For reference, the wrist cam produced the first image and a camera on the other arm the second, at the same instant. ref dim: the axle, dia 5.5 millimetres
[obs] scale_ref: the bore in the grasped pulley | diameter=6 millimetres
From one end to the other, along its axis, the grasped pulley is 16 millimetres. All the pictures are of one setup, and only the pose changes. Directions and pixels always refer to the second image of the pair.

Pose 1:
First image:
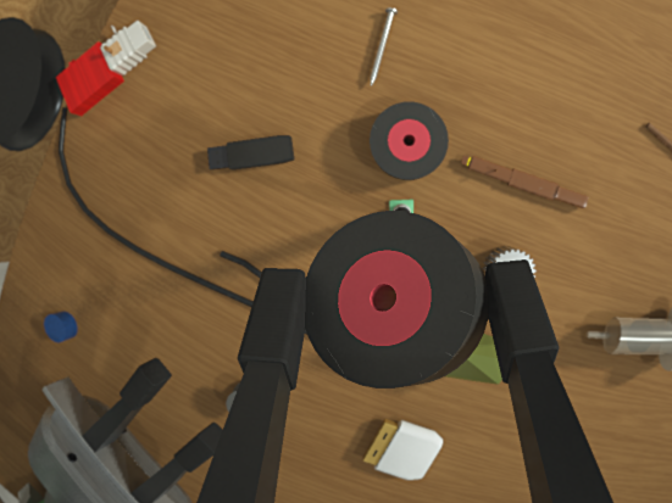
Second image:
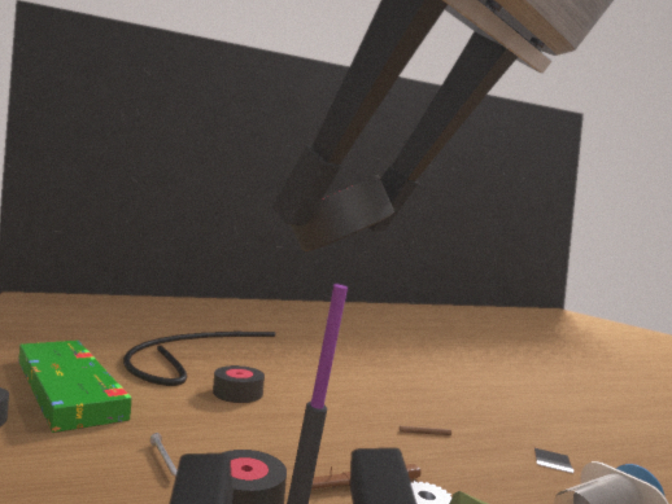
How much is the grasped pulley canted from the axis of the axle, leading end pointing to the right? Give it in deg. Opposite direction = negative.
35

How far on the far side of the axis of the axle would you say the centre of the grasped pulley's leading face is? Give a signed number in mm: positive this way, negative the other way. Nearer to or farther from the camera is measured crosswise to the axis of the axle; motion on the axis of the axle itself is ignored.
-1

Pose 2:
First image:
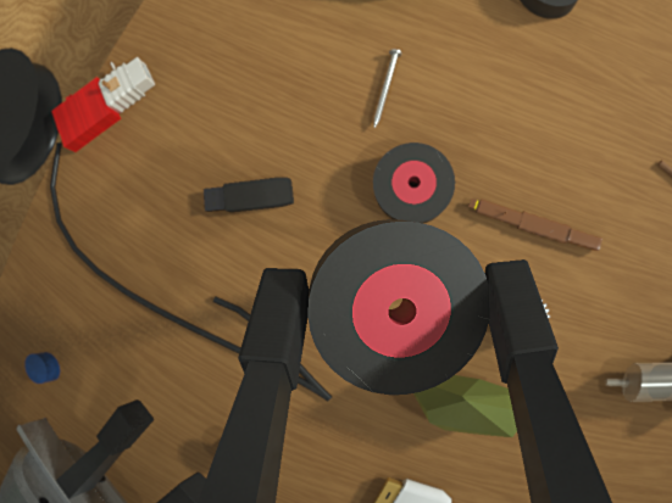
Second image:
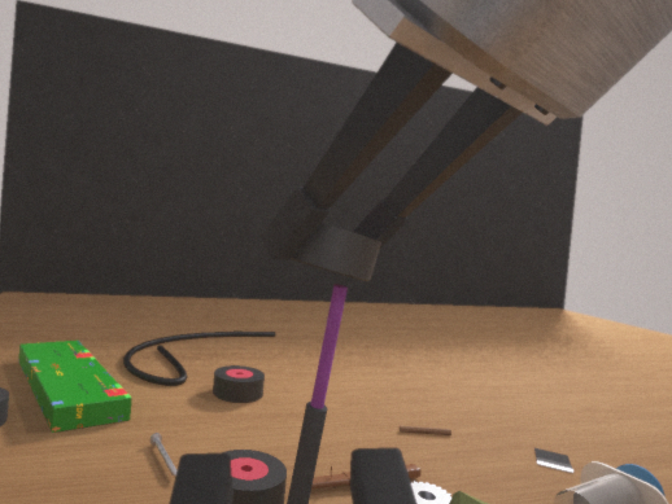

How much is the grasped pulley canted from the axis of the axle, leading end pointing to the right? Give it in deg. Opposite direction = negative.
-5

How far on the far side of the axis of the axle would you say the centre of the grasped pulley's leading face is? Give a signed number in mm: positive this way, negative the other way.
-2

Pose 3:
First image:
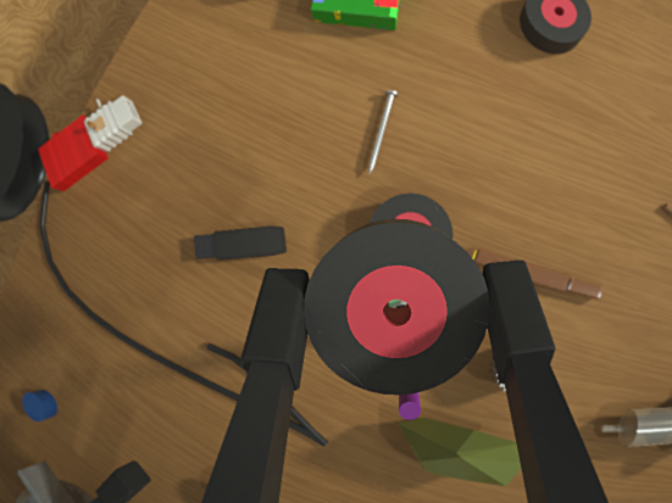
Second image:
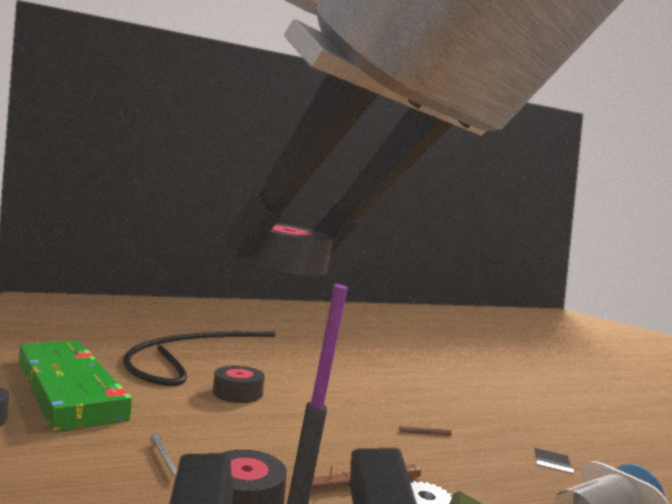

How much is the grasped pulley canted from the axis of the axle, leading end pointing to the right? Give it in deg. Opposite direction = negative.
0

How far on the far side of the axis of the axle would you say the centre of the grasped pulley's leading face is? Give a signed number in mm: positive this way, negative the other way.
19

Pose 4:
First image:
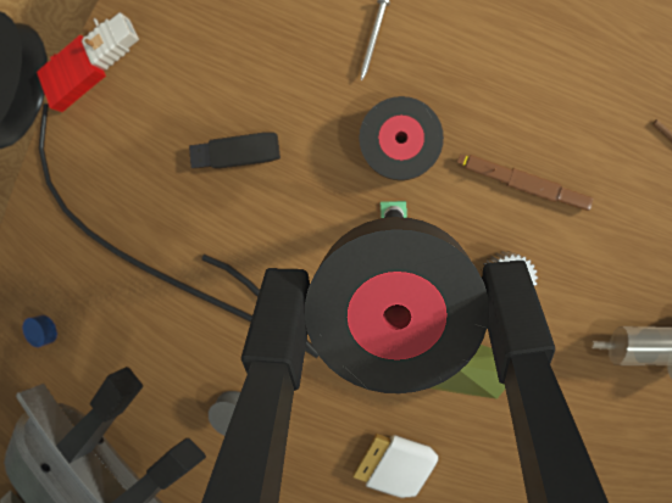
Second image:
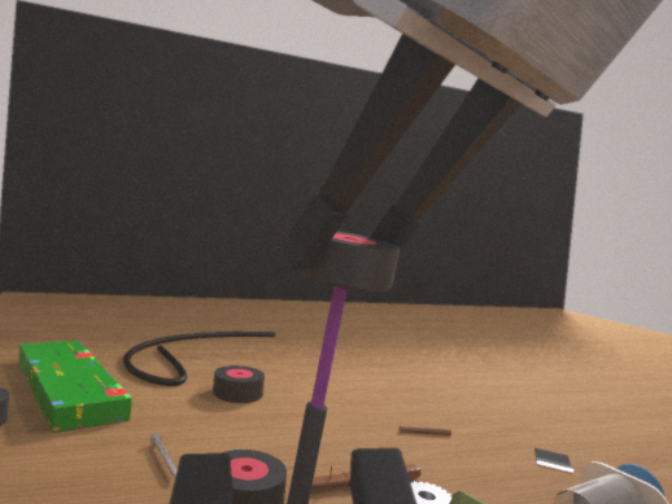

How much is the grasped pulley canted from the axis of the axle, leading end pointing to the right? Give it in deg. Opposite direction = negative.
0

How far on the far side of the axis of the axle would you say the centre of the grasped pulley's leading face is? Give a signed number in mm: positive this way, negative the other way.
0

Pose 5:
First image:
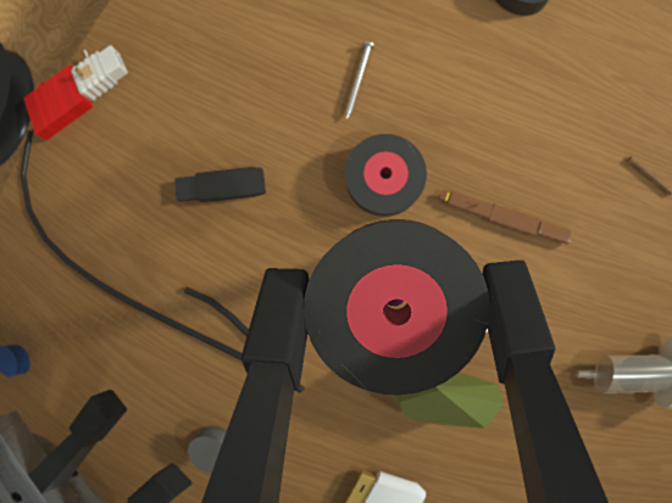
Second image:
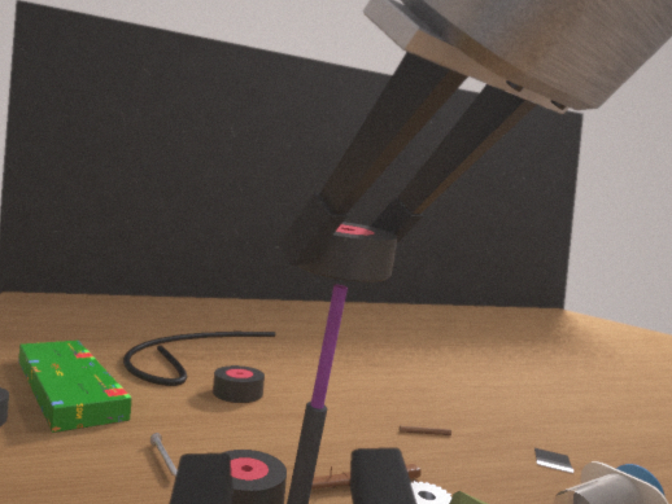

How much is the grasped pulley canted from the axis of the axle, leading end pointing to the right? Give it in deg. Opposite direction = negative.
3

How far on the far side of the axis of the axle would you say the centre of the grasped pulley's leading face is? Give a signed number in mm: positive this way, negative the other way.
1
